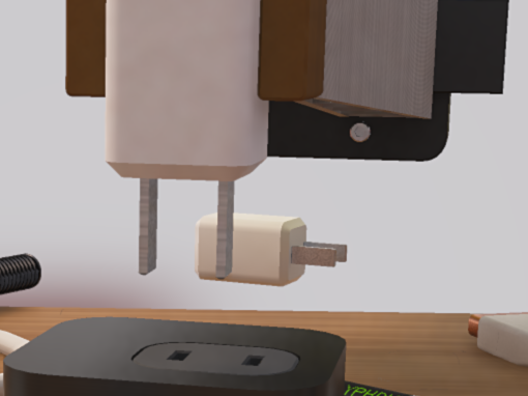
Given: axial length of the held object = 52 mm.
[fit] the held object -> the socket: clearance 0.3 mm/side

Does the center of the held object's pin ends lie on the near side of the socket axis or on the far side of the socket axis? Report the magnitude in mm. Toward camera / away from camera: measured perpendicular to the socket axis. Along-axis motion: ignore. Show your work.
Leading end at [185, 274], socket at [216, 357]
Gap along the axis ≈ 15.2 mm
Pushed straight in, it lands at [183, 365]
Its miss has a component of 8.6 px to the near side
Scale that way ≈ 1.34 px/mm
Offset = 8.6 / 1.34 = 6.4 mm
=> 6.4 mm to the near side

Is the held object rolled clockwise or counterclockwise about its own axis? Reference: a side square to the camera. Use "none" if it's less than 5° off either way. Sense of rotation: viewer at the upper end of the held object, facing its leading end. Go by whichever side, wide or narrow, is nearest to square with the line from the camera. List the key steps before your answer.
Across its leading end, its midline runs from [143, 272] to [228, 276]
Square to the camera, that would run from [141, 273] to [229, 275]
So it's rolled about 12° clockwise
=> Clockwise

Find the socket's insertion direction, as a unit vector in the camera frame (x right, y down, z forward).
[-0.01, 0.98, 0.19]

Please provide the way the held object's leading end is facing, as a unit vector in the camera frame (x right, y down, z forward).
[-0.01, 0.98, 0.19]

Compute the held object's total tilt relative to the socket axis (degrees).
0
